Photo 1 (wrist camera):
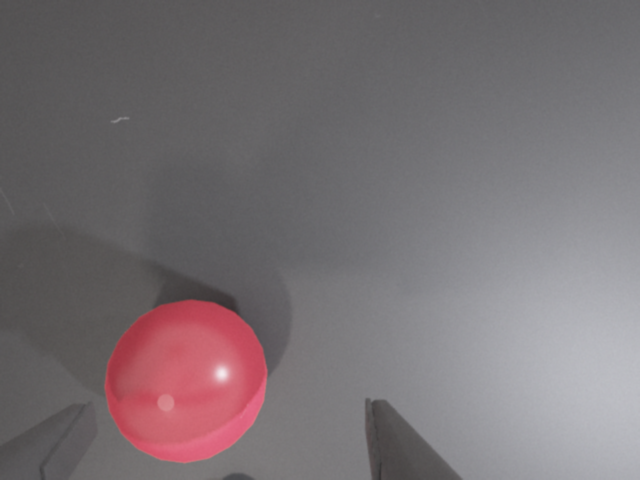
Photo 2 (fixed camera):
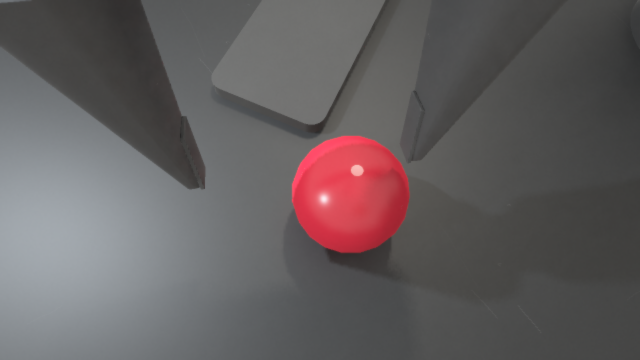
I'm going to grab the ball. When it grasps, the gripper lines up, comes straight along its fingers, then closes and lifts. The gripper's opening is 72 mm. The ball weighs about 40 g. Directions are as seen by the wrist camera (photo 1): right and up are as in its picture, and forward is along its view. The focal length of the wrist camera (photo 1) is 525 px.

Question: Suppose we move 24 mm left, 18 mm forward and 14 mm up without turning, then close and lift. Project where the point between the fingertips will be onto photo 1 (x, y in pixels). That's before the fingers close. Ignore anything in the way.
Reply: (161, 348)

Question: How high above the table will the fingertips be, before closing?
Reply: 38 mm

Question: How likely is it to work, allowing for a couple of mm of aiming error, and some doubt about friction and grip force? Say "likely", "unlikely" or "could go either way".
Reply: could go either way
